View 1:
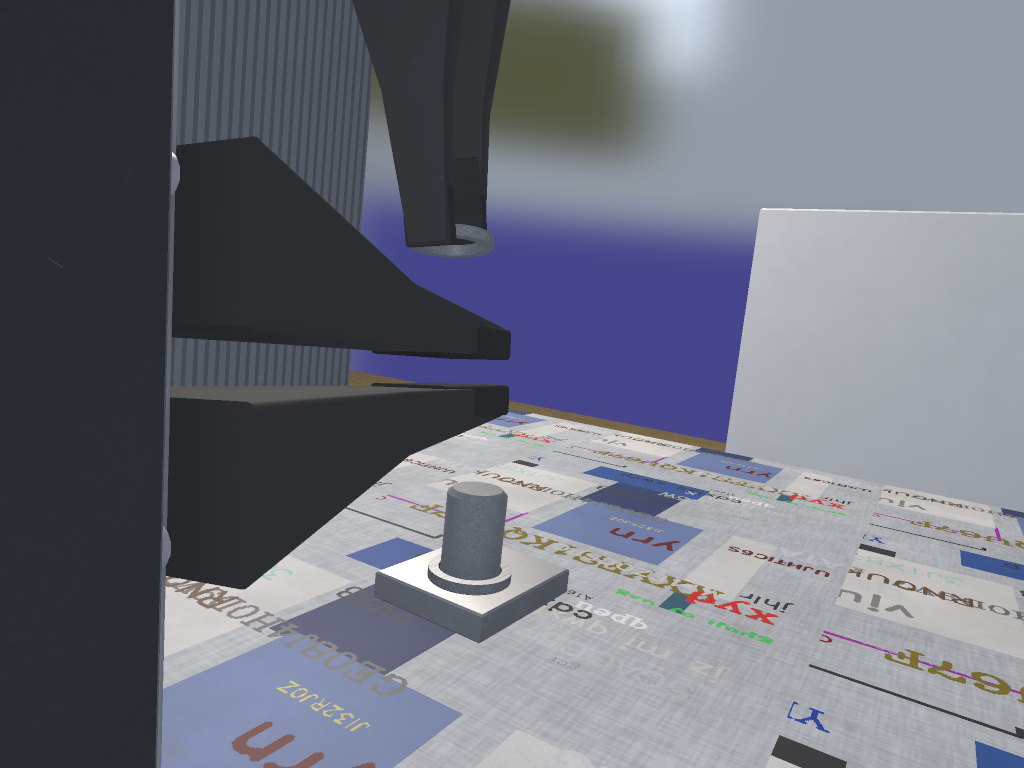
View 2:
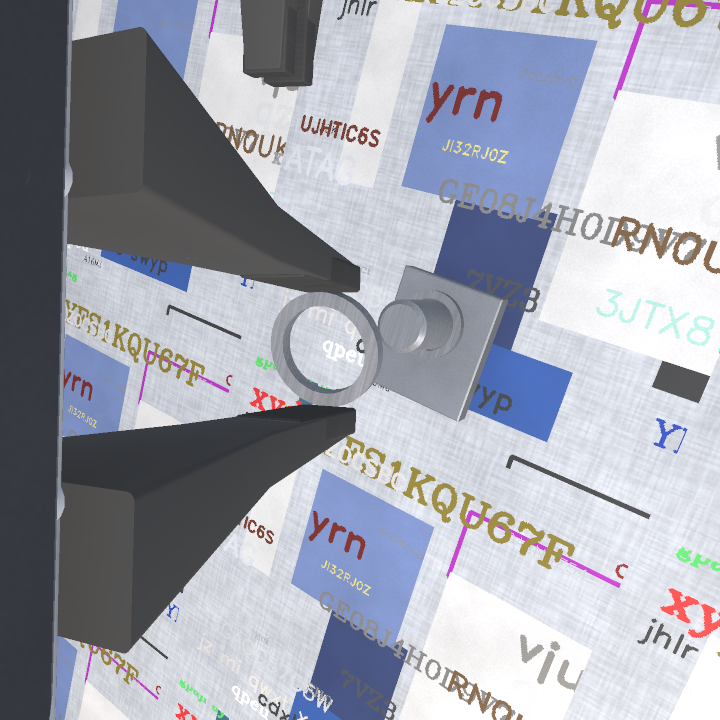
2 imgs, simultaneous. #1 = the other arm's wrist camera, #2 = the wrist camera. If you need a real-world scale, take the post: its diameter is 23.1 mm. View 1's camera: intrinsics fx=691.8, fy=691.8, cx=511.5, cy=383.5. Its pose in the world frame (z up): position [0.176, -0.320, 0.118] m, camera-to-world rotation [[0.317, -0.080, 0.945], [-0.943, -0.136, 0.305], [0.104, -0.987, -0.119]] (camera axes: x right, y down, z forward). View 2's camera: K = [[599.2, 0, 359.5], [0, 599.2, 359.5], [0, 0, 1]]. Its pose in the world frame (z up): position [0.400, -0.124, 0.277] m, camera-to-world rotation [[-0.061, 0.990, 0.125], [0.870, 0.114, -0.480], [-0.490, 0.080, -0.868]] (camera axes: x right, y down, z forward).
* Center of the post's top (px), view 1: [478, 488]
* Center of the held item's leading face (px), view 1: [450, 247]
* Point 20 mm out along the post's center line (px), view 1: [483, 436]
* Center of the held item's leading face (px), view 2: [328, 347]
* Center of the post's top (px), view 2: [399, 326]
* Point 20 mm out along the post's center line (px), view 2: [377, 328]
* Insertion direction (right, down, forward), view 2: [0.49, -0.08, 0.87]
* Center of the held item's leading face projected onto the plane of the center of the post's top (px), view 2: [445, 333]
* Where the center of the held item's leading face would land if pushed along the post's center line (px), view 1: [429, 478]

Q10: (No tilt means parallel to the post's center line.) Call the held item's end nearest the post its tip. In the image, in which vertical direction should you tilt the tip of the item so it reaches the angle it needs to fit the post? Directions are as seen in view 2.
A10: Down

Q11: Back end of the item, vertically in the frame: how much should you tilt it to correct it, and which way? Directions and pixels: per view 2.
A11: 10°, up

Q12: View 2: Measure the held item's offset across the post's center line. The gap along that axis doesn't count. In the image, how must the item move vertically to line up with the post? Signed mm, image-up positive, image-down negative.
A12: +5 mm

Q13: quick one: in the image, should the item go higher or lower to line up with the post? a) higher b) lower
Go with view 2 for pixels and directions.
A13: a

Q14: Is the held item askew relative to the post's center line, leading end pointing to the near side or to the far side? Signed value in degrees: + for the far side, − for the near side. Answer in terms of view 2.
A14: 6

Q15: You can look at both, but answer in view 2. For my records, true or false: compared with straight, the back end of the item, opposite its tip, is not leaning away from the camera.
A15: True

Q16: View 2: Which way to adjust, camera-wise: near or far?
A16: Far.

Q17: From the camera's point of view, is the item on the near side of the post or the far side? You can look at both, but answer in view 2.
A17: The near side.
